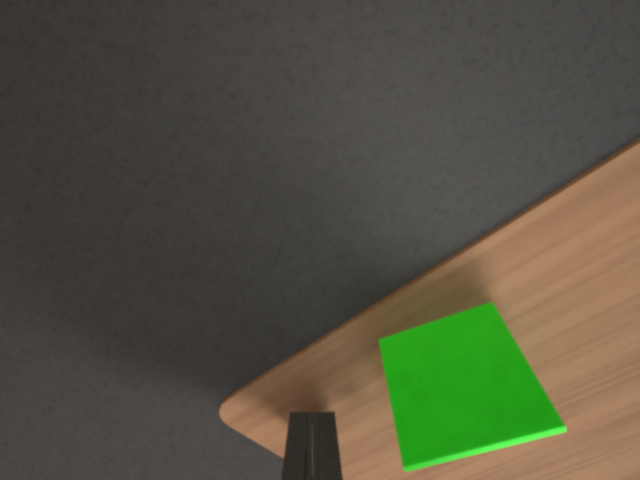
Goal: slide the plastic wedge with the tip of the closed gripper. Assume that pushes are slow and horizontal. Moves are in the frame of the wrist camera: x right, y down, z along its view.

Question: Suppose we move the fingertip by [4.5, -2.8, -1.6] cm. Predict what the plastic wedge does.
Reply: It slides, and turns clockwise by about 30° (seen from above).

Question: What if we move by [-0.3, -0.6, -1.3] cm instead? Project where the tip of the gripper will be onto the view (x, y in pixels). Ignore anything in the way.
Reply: [299, 433]
